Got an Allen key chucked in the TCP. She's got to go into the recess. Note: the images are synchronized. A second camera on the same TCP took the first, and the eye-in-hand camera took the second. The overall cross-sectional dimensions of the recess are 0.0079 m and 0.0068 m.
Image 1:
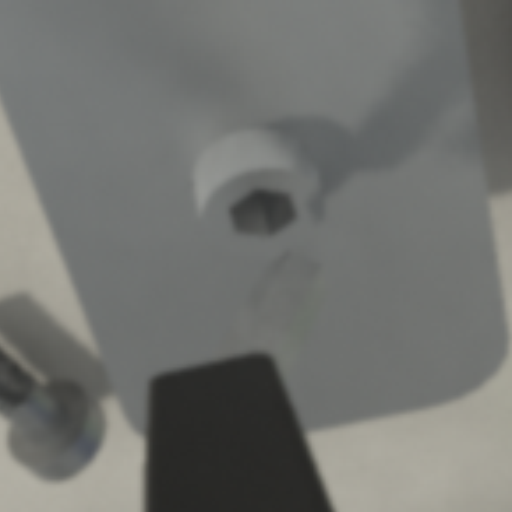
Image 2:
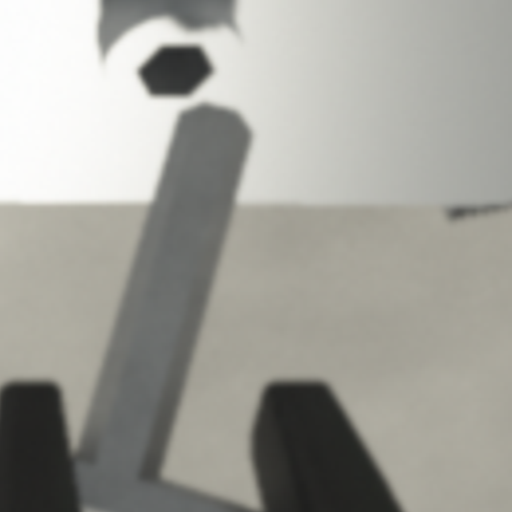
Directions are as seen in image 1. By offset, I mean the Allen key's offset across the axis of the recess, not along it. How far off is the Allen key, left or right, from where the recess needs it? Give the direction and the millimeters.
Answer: 1.8 mm right
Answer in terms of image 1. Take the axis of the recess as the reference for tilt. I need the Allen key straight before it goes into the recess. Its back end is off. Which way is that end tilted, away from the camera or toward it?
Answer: Toward the camera.
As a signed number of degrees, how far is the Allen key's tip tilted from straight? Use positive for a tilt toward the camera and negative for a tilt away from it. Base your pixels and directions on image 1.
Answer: -22°
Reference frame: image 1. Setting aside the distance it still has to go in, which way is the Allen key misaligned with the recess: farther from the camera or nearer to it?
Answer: Farther
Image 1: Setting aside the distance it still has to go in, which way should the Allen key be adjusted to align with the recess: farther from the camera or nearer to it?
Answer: Nearer
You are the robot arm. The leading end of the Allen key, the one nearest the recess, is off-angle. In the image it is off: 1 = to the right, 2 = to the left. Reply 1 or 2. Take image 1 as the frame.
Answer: 1
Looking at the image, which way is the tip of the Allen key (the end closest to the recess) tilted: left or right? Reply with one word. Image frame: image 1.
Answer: right
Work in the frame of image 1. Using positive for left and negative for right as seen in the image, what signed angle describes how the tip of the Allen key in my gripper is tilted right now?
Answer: -21°
